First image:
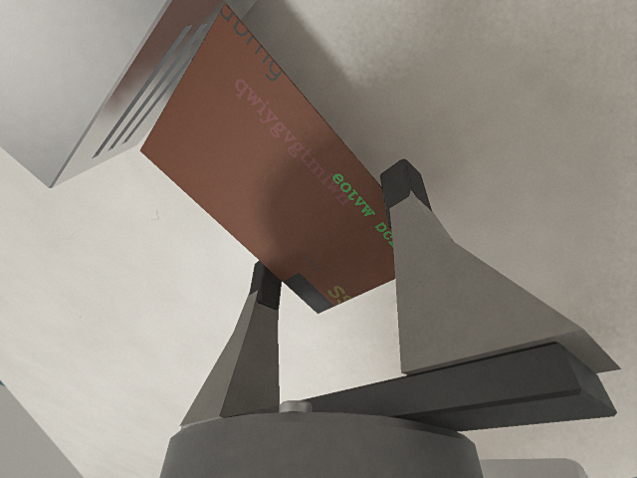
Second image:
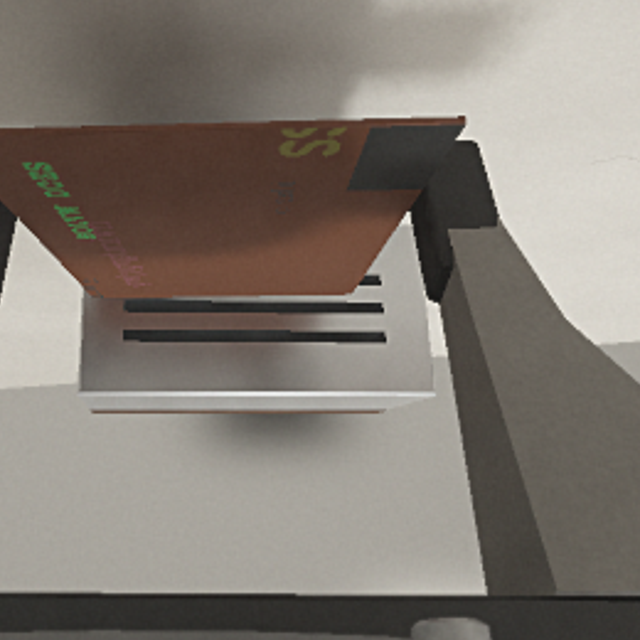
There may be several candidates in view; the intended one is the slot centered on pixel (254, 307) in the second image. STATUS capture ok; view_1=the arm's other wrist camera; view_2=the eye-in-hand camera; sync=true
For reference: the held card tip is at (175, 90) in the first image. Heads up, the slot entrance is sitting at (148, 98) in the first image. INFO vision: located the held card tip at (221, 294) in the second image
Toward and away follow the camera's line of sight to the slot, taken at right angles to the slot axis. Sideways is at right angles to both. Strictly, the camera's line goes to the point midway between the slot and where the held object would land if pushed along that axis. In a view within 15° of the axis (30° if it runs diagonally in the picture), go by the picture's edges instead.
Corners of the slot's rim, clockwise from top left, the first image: (201, 24), (207, 23), (112, 148), (106, 151)
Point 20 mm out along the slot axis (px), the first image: (201, 156)
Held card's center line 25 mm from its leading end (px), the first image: (242, 158)
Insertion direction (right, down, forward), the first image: [-0.60, -0.72, -0.35]
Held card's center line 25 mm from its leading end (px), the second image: (217, 266)
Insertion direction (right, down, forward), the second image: [-0.06, 0.34, 0.94]
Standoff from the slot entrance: 3.2 mm
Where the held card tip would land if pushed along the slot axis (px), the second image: (220, 297)
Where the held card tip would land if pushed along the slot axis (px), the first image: (166, 79)
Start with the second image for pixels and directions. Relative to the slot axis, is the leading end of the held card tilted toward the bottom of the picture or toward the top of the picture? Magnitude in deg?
1° up
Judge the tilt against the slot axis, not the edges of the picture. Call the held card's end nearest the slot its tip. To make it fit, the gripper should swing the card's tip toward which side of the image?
Left
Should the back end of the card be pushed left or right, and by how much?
Right, 6°
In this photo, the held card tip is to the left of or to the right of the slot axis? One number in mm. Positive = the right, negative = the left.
-7.4
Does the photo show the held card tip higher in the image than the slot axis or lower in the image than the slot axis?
Higher
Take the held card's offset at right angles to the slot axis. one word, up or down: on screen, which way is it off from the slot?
up
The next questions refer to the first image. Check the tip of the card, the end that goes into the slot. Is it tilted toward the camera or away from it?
Away from it
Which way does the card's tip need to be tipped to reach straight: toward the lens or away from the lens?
Toward the lens, by 5°.
